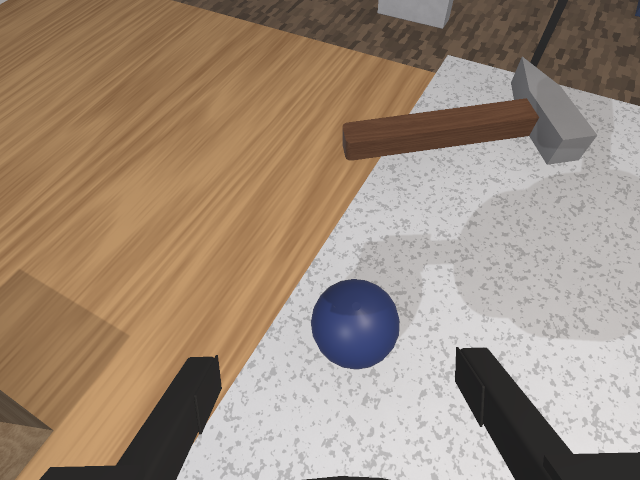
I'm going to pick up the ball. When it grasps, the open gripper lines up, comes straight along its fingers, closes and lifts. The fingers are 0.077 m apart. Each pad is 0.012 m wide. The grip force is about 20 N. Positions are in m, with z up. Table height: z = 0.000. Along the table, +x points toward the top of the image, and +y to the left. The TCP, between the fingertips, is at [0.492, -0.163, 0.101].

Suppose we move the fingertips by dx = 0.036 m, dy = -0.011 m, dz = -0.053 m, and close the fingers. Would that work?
No.
